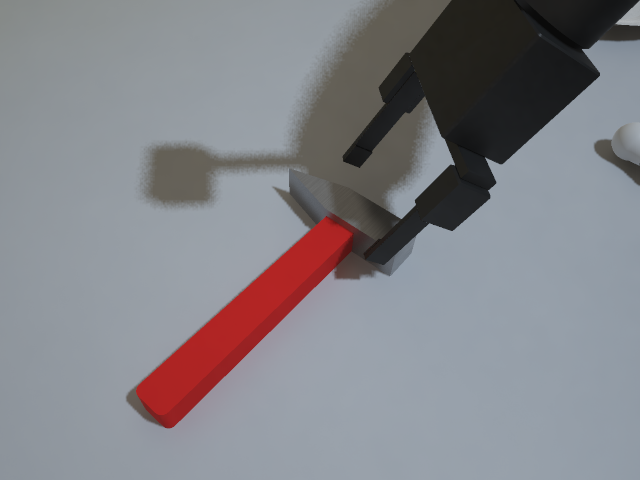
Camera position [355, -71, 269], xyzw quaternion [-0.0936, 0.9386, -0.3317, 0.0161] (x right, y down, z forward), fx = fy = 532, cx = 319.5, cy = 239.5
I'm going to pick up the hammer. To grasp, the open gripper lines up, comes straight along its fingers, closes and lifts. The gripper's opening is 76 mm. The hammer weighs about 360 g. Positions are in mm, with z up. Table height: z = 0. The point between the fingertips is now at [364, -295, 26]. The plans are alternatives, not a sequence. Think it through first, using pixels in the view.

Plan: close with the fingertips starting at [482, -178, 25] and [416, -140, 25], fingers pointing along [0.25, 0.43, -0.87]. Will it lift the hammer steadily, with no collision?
Open fingertips: [97, 339] and [198, 441]
Their height above the table: 25 mm
Way in: clear.
Between the pads: nothing. They close 4 mm short of it.
Answer: No

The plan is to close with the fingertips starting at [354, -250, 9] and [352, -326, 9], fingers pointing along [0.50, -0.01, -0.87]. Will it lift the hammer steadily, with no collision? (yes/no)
Open fingertips: [364, 283] and [382, 192]
Their height above the table: 9 mm
Way in: clear.
The fingers overlap it by 21 mm from their tips.
Width at the pads: 34 mm
Once gripped, the pads press on it head-on.
Weight: about 360 g
Center of mass: [346, 230]
The pads can hold that.
Answer: yes

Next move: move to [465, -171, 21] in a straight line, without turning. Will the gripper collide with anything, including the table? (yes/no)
Path of the gripper's tip: [361, 207] to [123, 362]
Height above the table: 26 mm to 21 mm
After 22 mm, a finger hits the hammer at [328, 181].
Answer: yes
